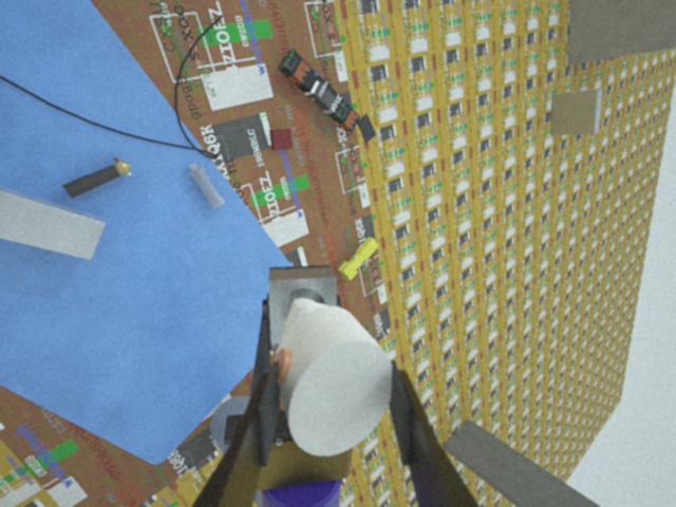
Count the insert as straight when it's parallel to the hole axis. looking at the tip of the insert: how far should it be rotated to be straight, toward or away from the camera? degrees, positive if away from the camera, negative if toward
+3°
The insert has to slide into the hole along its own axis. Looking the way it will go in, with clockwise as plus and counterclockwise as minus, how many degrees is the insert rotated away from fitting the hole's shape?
+21°
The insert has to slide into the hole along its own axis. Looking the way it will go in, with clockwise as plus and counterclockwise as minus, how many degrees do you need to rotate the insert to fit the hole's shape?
-21°
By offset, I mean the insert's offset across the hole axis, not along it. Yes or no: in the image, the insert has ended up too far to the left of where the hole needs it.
Yes
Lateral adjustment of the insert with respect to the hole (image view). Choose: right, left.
Right
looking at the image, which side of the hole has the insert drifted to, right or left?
left
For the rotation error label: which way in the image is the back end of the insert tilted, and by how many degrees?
Right, 9°
